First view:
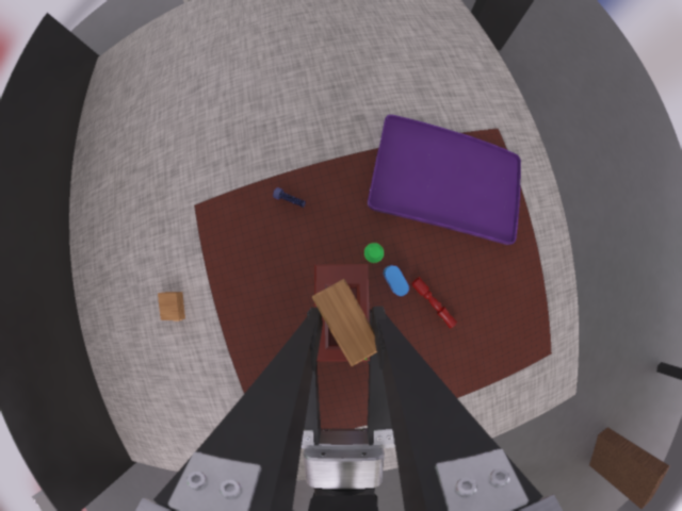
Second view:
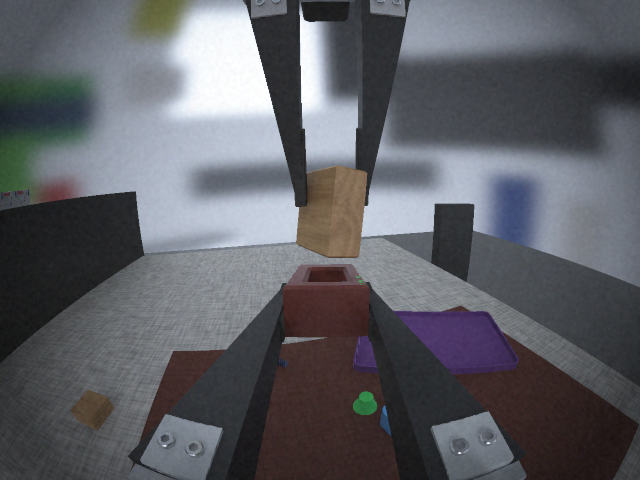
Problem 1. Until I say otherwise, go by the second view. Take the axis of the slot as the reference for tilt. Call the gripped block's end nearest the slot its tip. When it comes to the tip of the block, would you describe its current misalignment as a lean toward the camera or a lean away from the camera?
Away
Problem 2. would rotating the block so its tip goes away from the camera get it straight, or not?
no
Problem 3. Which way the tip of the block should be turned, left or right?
It should be turned to the right.
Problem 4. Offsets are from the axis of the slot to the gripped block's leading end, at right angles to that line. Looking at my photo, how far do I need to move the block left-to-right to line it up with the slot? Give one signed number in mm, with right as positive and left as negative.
+1.3 mm
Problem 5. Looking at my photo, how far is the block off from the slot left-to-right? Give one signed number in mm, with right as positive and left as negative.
-1.3 mm
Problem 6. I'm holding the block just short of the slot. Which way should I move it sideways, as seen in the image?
Right.
